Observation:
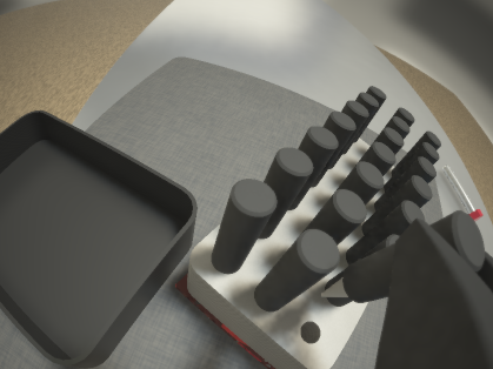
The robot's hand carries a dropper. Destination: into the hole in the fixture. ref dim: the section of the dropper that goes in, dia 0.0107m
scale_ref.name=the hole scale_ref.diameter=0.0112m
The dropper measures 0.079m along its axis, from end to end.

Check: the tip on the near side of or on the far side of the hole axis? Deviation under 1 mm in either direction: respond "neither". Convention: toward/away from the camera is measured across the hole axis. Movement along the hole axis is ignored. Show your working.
Tip at [322, 295], hole at [310, 332]
Gap along the axis ≈ 10.8 mm
Pushed straight in, it lands at [312, 301]
Its miss has a component of 14.9 px to the far side
Scale that way ≈ 1.76 px/mm
Offset = 14.9 / 1.76 = 8.5 mm
=> Far side
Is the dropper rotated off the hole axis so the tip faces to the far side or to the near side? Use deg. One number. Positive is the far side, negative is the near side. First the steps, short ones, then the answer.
If it were straight, the dropper would be seen about 34° from end-on
It's seen about 31° from end-on
Its tail end leans 34 - 31 = 3° to the near side, so its tip points to the far side
=> +3
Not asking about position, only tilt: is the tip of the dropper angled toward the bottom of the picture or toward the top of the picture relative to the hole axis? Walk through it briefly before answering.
Tip at [322, 295]
50 mm back along its center line: [398, 268]
If it were straight, that would be at [394, 247]
The difference has a component of 20.3 px toward the bottom of the picture
At about 3.13 px/mm, that's 20.3 / 3.13 = 6.5 mm
Its tail end leans asin(6.5 / 50) = 7° that way, so its tip points toward the top of the picture
=> Up
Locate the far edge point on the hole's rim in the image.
[319, 327]
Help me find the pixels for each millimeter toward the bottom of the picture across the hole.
2.0
